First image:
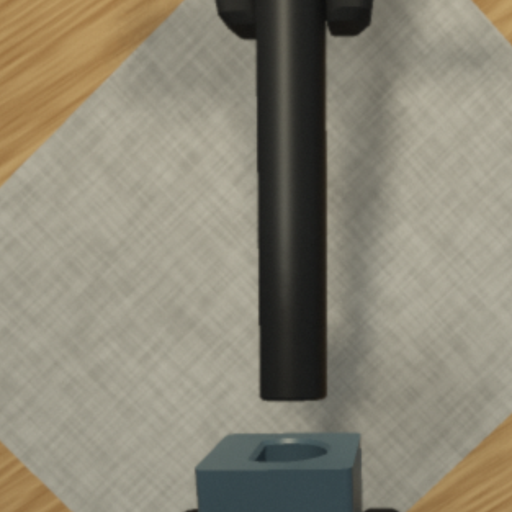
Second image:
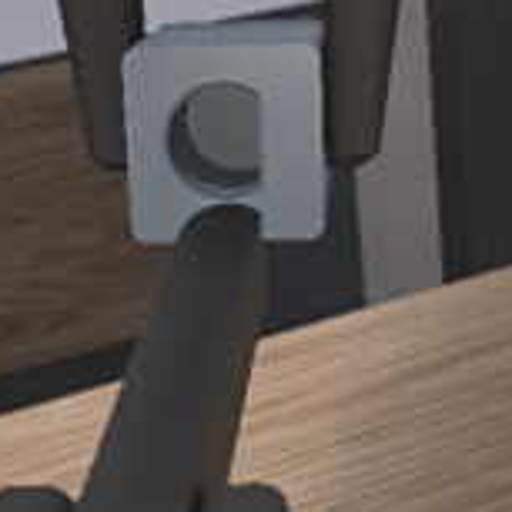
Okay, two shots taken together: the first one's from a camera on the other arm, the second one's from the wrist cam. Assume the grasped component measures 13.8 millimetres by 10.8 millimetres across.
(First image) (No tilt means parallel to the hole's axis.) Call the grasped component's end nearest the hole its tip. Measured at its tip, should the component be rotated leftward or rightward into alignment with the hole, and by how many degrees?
Rightward, 2°
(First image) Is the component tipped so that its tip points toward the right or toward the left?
Its tip points toward the left.
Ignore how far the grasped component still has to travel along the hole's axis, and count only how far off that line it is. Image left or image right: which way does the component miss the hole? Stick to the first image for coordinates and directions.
Image right
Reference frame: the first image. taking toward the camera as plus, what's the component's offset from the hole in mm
-12.3 mm
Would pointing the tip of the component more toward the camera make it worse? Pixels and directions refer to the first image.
Yes
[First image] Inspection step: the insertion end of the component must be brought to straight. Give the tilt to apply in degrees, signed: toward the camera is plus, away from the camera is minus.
-7°
